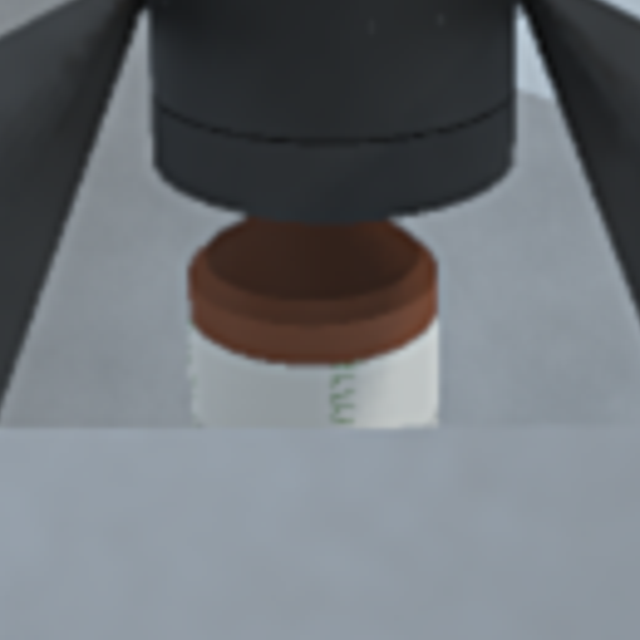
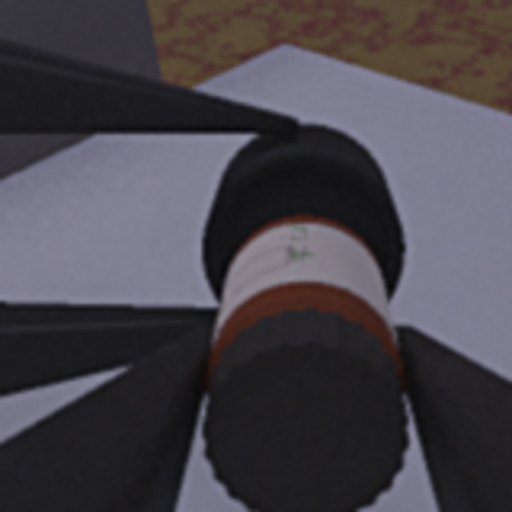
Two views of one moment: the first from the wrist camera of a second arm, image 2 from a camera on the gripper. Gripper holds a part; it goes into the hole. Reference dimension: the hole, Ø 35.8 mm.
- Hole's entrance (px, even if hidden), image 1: x=333, y=149
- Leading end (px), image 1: x=312, y=250
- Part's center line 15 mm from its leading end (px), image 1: x=314, y=364
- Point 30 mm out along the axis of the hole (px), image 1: x=335, y=381
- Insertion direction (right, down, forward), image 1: [-0.02, -0.97, -0.23]
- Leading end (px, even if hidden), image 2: x=304, y=287
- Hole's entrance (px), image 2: x=303, y=253
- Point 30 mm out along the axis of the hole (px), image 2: x=303, y=308
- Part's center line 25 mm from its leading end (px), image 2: x=304, y=339
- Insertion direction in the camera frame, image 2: [0.02, -0.35, 0.94]
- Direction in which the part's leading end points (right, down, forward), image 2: [0.02, -0.35, 0.94]
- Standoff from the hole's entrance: 12.8 mm
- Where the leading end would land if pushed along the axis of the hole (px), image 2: x=303, y=265
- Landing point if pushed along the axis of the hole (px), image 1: x=311, y=148
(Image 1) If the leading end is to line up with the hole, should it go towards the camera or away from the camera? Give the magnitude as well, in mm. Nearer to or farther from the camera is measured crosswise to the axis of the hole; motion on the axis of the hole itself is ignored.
0.2 mm towards
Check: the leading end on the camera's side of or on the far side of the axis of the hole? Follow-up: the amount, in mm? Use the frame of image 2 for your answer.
2.6 mm to the far side
